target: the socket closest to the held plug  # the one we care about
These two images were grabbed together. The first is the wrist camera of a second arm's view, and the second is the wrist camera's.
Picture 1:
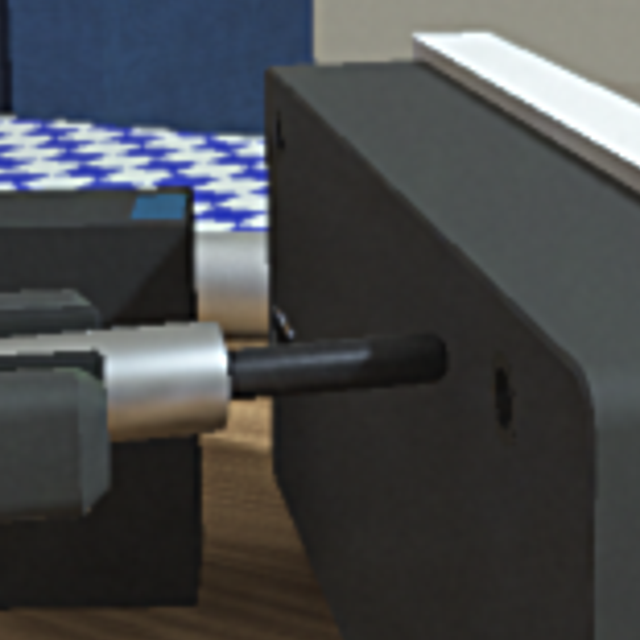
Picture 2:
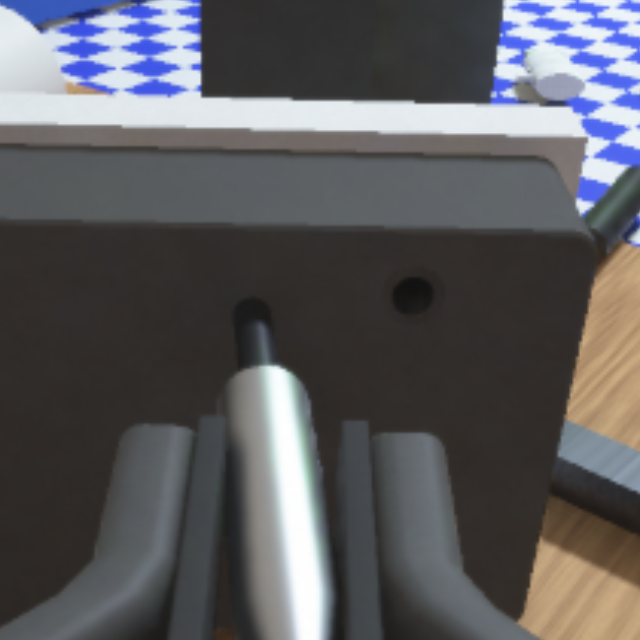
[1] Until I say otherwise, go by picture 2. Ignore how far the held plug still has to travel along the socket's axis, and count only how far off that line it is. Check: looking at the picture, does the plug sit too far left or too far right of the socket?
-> Too far left
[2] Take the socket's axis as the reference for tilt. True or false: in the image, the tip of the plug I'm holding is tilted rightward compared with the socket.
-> False
